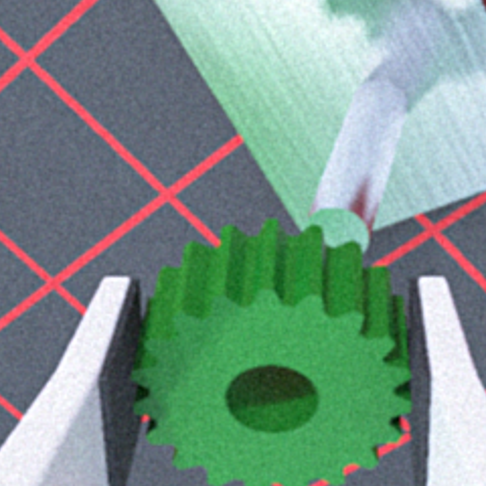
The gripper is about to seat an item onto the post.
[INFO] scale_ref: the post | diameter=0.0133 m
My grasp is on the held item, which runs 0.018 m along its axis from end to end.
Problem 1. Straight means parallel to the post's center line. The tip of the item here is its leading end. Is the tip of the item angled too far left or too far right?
Too far left
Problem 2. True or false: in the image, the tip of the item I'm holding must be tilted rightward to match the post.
True
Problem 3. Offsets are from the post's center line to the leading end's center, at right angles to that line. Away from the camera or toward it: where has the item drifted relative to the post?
Toward it
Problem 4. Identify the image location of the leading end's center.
(276, 325)
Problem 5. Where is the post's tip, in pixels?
(336, 234)
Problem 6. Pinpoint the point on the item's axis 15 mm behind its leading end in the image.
(272, 388)
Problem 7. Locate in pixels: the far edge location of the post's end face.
(327, 259)
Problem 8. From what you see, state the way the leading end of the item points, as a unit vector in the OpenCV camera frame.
[0.00, -0.55, 0.83]
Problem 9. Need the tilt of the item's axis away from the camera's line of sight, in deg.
41°
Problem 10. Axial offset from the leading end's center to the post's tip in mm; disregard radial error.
41.6 mm
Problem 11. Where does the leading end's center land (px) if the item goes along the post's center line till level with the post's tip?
(325, 195)
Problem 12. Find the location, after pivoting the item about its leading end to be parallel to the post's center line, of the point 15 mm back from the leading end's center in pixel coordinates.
(254, 384)
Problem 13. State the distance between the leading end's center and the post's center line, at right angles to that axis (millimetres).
9.5 mm
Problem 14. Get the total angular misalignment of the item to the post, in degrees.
11°
